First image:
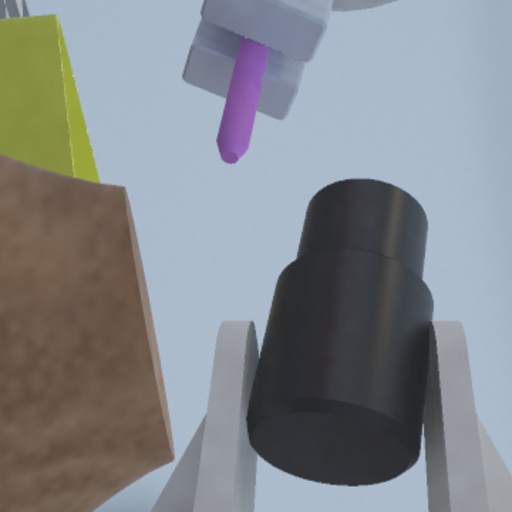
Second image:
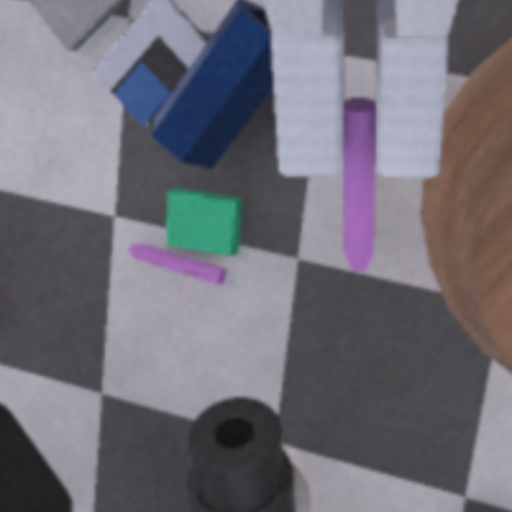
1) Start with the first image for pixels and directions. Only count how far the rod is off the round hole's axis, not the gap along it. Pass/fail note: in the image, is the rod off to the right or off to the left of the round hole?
Off to the left
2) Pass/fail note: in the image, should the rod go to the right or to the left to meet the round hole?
To the right
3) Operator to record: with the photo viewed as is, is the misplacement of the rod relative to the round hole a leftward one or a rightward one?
Leftward
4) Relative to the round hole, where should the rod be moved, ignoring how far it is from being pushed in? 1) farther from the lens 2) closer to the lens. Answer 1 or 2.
2
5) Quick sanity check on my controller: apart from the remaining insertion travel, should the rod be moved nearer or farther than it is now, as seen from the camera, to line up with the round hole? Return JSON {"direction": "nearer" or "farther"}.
{"direction": "nearer"}
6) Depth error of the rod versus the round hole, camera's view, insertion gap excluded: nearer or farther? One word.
farther
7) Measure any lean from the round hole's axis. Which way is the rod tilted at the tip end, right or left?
Right
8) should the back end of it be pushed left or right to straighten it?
right
